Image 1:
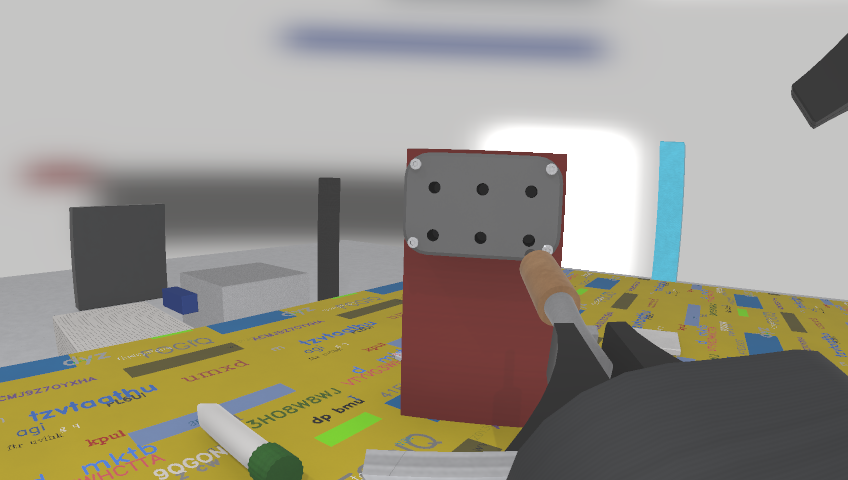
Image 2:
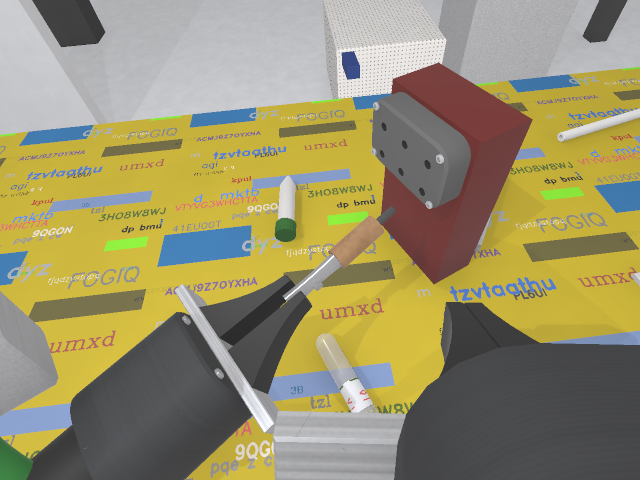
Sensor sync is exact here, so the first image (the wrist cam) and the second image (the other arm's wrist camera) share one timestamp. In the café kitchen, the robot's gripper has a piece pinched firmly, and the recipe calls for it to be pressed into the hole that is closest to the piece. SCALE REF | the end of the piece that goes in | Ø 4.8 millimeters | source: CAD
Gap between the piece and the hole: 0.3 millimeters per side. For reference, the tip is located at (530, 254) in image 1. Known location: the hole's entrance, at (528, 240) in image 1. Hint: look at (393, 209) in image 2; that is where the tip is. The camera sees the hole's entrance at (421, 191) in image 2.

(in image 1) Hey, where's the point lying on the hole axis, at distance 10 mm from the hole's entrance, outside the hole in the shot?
(529, 243)
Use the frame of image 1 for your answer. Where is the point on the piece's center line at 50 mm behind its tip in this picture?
(562, 312)
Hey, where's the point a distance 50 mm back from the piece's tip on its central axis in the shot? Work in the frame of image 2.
(330, 264)
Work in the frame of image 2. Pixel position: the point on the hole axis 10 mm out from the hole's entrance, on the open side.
(408, 198)
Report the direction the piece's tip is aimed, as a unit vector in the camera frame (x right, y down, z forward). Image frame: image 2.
[0.74, -0.64, 0.21]
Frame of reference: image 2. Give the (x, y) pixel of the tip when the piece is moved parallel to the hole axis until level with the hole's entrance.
(421, 195)
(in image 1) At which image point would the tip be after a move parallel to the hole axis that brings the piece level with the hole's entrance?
(529, 247)
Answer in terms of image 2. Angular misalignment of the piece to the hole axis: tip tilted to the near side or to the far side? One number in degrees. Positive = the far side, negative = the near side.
-4
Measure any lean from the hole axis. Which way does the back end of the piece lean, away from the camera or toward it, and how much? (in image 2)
Away from the camera, 4 degrees.
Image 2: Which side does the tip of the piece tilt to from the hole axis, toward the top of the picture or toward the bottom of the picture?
Up
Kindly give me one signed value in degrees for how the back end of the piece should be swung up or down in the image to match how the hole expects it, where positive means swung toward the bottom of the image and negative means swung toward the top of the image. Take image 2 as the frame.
-15°
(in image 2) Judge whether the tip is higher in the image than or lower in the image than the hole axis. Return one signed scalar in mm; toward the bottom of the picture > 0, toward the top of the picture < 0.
2.1
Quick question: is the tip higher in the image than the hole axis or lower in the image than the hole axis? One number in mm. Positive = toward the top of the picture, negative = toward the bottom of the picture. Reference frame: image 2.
-2.1
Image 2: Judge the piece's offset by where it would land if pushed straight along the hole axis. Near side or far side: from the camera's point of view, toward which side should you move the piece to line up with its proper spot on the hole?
Near side
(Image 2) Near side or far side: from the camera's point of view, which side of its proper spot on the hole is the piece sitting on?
Far side
